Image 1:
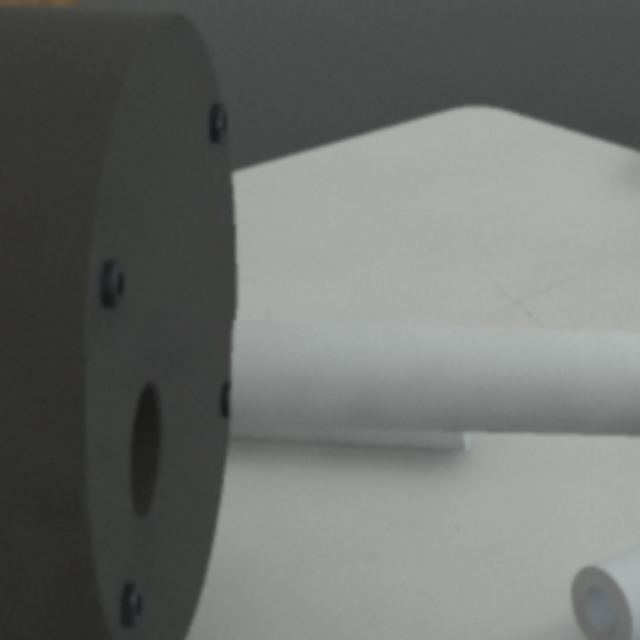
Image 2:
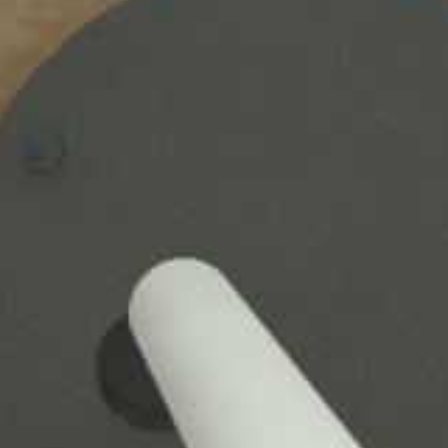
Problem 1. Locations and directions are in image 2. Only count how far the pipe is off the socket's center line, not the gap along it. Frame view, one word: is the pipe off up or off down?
up
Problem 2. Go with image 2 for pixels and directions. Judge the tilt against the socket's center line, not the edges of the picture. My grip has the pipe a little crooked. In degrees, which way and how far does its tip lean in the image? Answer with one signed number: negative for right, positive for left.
9°
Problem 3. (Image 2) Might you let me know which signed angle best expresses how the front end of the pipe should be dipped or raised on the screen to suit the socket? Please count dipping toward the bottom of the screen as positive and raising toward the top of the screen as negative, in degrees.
+3°
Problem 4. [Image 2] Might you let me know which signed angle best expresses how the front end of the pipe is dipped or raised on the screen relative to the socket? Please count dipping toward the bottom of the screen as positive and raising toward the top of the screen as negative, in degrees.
-3°
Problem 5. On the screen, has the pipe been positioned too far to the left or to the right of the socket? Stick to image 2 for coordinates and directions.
It has been positioned too far to the right.
